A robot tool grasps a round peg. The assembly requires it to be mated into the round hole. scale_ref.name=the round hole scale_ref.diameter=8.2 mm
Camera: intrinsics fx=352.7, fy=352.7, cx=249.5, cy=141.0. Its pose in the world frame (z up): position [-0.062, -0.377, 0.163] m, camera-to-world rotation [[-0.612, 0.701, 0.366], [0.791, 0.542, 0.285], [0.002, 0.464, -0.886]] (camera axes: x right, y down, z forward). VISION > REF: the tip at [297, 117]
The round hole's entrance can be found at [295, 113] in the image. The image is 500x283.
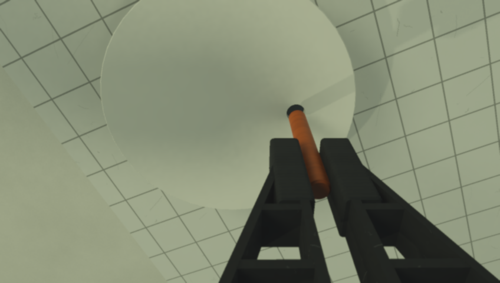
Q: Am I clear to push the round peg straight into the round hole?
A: Yes. It's lined up and straight, so guide it straight in.
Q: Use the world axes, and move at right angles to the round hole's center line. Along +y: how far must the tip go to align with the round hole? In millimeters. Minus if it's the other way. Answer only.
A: 0.0
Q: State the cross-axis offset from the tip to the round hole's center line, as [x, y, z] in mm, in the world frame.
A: [-0.1, 0.0, 0.0]
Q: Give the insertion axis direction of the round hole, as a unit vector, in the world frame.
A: [0.00, 0.00, -1.00]
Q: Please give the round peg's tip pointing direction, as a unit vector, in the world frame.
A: [0.00, 0.00, -1.00]
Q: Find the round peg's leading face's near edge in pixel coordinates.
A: [295, 111]
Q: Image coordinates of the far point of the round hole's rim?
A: [298, 121]
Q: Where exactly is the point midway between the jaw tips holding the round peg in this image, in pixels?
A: [308, 154]
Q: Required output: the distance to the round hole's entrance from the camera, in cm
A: 15.5 cm
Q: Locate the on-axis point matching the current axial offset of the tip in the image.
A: [297, 117]
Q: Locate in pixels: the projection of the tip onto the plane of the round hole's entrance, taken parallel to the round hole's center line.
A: [295, 113]
